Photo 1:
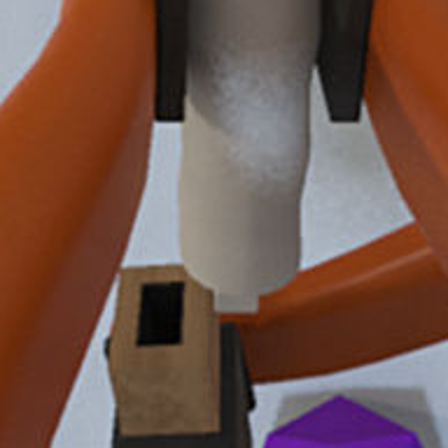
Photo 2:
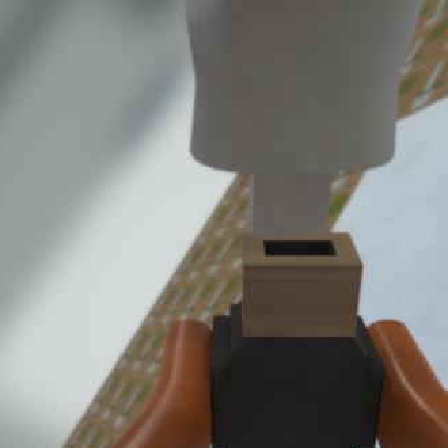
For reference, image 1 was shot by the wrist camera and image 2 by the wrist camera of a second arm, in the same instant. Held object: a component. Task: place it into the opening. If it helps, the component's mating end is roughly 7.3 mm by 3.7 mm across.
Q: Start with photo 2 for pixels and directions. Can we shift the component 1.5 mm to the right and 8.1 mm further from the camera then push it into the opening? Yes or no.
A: No. Swing the component's rear end 8° further from the camera, pivoting on its tip. Twist it 3° clockwise, as seen from its rear end. Then make that move, and guide it straight in.
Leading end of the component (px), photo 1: (233, 283)
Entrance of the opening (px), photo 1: (161, 312)
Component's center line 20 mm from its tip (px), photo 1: (242, 110)
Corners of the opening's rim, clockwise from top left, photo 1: (143, 285), (182, 282), (179, 342), (138, 344)
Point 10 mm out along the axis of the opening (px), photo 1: (146, 236)
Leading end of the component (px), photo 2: (286, 226)
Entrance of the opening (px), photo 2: (299, 247)
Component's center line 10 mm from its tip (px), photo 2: (293, 127)
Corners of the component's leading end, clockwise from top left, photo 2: (248, 217), (319, 216), (325, 234), (251, 236)
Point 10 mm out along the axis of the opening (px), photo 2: (304, 161)
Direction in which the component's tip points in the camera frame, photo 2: [-0.01, 0.78, 0.63]
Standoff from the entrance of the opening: 5.7 mm
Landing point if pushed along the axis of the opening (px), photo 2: (283, 277)
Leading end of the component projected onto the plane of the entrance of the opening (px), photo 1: (240, 327)
